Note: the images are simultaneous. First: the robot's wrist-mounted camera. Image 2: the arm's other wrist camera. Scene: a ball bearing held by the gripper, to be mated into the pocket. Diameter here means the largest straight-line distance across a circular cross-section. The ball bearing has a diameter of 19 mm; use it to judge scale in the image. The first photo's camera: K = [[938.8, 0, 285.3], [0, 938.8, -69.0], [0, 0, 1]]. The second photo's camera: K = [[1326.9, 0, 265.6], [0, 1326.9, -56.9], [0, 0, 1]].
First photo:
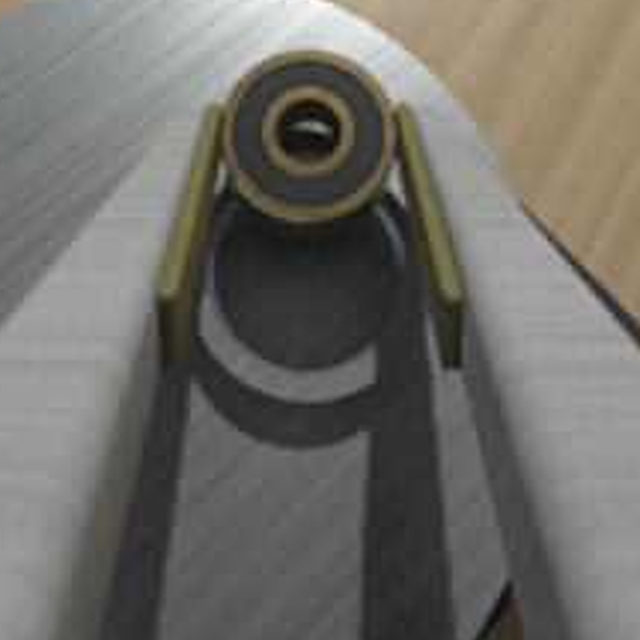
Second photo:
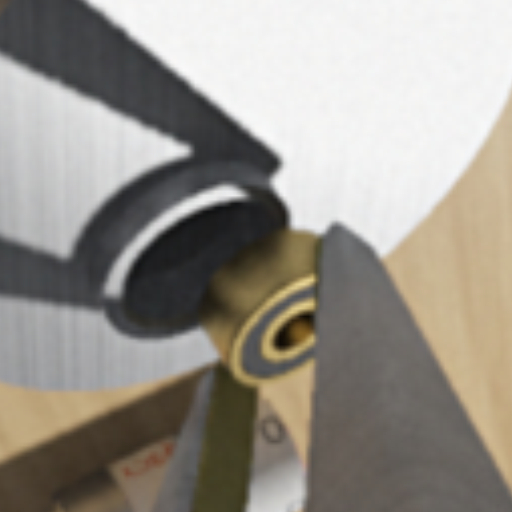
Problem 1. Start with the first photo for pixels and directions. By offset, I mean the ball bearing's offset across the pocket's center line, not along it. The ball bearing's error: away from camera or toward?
Away from the camera.
